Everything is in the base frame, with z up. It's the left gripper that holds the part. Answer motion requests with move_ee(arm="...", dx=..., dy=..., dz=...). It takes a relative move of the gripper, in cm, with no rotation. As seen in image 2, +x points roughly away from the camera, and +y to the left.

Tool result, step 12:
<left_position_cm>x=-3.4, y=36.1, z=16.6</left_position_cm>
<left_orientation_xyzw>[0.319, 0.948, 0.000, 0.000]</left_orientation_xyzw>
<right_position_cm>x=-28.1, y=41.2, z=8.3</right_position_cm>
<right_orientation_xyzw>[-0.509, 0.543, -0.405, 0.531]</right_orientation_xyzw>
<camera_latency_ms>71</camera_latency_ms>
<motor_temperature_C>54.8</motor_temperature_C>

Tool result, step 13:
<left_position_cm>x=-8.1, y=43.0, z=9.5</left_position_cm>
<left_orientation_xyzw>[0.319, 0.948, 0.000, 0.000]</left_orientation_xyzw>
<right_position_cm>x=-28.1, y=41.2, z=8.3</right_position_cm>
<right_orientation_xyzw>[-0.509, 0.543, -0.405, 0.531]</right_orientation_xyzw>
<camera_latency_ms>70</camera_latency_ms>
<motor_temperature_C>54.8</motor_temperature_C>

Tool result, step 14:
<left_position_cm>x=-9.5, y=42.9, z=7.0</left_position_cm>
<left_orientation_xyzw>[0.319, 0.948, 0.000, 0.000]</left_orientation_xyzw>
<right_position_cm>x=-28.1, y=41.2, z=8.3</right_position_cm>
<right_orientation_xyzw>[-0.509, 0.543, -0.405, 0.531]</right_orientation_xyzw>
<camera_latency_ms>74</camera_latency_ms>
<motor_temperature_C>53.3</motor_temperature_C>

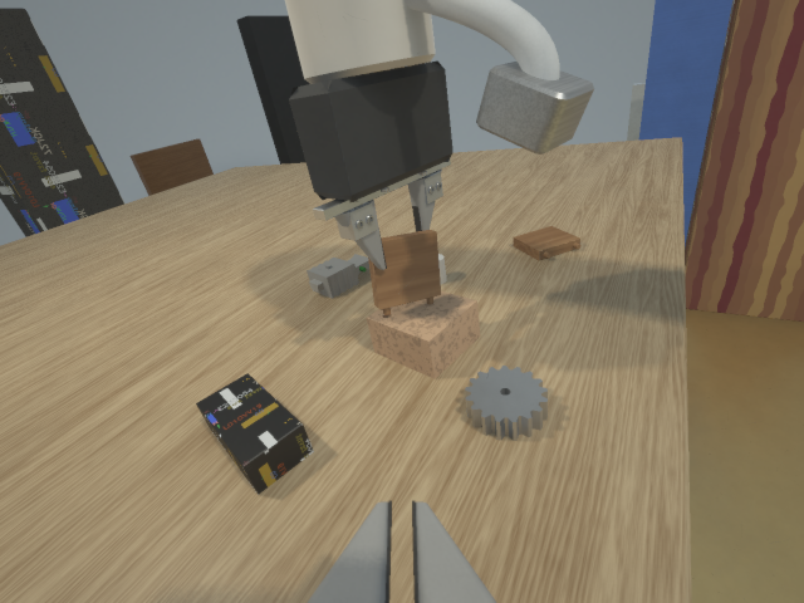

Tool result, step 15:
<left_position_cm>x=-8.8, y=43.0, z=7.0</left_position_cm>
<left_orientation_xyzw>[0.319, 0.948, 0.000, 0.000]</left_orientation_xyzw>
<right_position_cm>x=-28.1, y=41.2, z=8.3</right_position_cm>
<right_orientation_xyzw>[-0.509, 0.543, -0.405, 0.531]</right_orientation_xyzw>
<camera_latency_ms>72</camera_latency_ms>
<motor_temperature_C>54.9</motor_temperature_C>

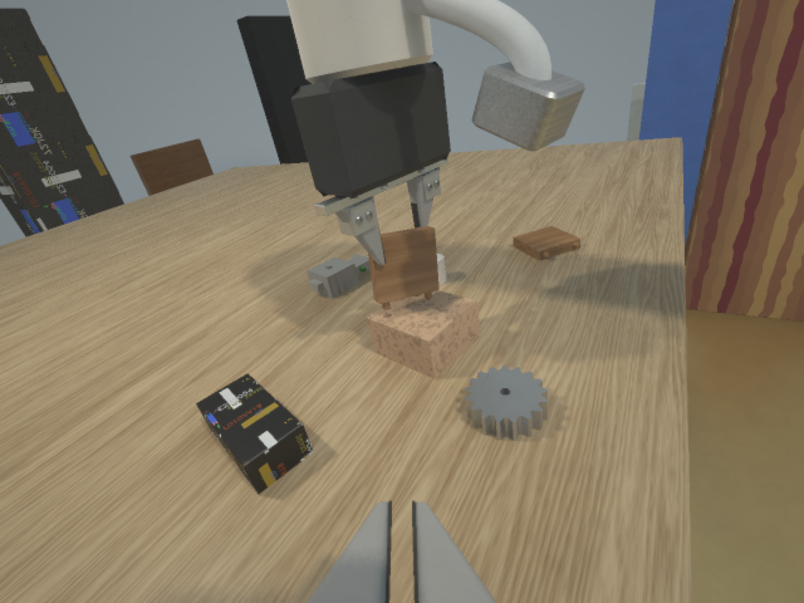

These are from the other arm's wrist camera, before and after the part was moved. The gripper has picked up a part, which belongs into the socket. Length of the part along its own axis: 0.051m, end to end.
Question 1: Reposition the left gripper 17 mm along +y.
move_ee(arm="left", dx=0.0, dy=1.7, dz=0.0)
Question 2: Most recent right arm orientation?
[-0.509, 0.543, -0.405, 0.531]
